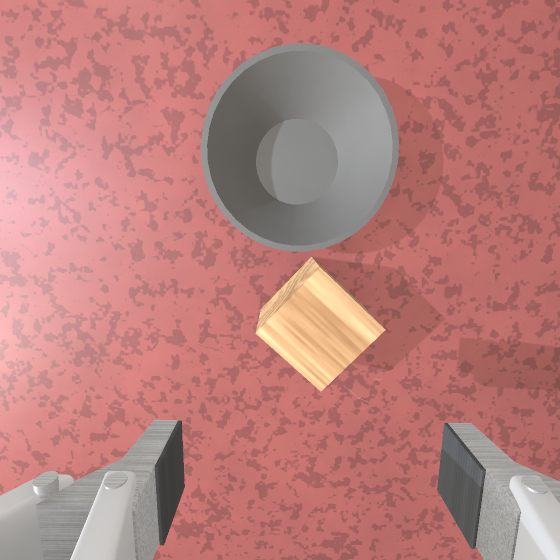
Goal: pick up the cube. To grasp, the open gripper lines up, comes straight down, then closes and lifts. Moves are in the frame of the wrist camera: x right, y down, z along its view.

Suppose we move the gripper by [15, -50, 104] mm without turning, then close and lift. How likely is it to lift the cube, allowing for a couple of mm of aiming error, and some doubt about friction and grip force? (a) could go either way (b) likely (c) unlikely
c
